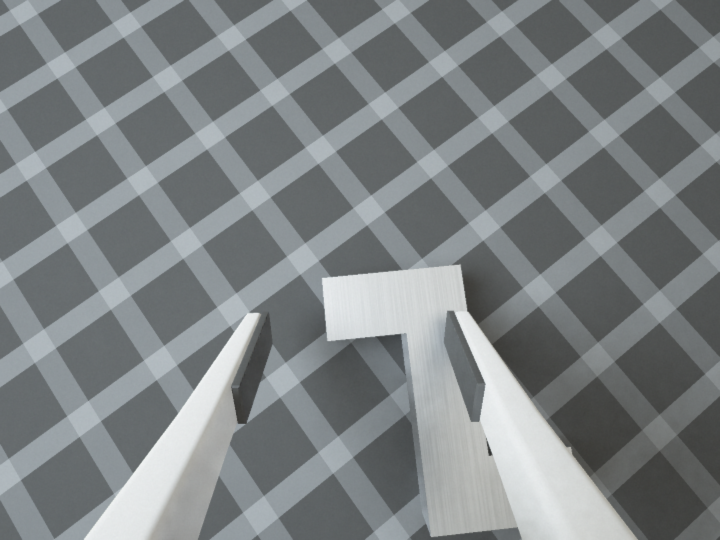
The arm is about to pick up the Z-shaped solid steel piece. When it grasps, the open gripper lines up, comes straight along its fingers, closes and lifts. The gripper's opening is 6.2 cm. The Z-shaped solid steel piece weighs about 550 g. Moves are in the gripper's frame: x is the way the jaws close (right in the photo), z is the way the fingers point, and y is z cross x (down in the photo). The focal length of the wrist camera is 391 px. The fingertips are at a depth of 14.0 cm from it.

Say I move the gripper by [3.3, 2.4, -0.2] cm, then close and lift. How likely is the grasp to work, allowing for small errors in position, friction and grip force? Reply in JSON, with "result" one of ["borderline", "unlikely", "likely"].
{"result": "likely"}

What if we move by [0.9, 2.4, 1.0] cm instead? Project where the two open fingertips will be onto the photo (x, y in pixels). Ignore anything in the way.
[304, 365] and [457, 363]
